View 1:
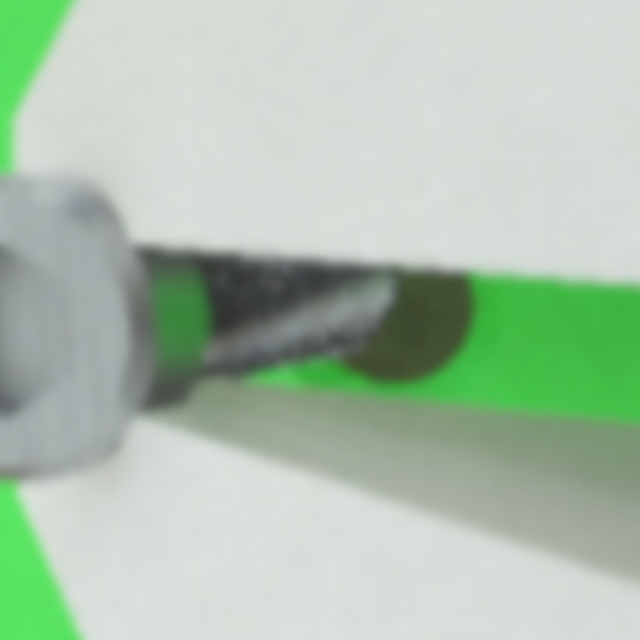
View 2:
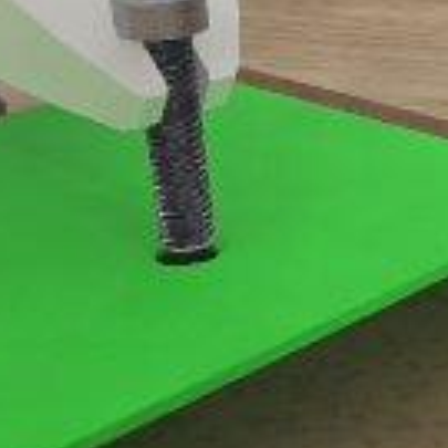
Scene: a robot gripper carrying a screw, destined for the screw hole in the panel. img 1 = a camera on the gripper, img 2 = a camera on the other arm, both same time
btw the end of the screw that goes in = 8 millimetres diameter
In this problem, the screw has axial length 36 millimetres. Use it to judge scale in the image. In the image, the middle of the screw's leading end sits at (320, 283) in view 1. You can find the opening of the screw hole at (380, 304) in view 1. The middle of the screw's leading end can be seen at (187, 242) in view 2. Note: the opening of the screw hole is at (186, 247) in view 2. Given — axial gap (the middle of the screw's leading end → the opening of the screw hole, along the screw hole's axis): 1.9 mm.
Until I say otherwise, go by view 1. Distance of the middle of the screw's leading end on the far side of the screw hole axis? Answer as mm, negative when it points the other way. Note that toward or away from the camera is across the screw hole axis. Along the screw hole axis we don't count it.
2.2
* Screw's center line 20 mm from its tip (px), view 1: (163, 306)
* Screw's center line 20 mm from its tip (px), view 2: (171, 103)
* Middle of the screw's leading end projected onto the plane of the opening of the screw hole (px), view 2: (189, 254)
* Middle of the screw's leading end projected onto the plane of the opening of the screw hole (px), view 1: (333, 282)
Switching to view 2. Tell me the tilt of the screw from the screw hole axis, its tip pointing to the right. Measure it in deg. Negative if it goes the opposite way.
1
